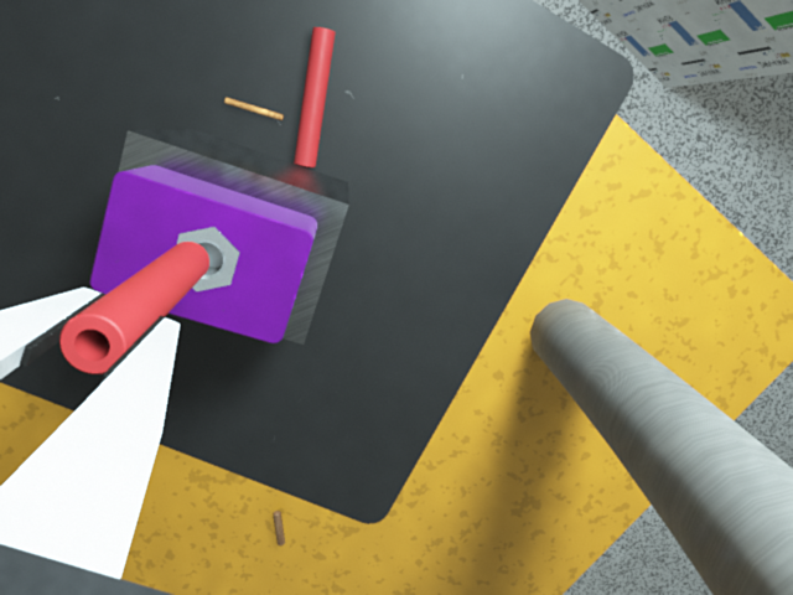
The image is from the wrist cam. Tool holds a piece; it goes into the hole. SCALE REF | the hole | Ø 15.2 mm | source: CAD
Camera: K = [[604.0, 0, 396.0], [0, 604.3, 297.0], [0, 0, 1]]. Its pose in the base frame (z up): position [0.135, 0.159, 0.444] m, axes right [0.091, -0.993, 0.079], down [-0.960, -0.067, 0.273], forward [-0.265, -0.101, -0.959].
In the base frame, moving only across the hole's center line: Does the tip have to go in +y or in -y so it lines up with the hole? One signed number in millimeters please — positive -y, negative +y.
-3.8
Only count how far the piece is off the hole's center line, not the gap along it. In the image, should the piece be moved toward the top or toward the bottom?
Bottom
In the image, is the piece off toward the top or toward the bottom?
Top
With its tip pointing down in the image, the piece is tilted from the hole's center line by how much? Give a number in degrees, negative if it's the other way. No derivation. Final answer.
0
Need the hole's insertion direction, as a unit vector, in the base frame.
[0.00, 0.00, -1.00]
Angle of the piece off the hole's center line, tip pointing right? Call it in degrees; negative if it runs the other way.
0
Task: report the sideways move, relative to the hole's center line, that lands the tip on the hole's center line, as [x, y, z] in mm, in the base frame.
[-9.4, 3.8, 0.0]
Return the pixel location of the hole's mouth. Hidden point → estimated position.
x=205, y=259
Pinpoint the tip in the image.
x=189, y=261
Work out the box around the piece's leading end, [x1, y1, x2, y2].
[168, 241, 209, 280]
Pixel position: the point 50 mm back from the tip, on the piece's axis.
x=146, y=298
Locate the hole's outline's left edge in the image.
x=187, y=260
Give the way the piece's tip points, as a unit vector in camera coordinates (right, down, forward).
[-0.08, -0.28, 0.96]
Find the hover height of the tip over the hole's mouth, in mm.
44.2 mm
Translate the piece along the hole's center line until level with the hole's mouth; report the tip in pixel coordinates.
x=214, y=239
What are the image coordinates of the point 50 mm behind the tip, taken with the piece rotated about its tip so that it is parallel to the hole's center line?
x=146, y=297
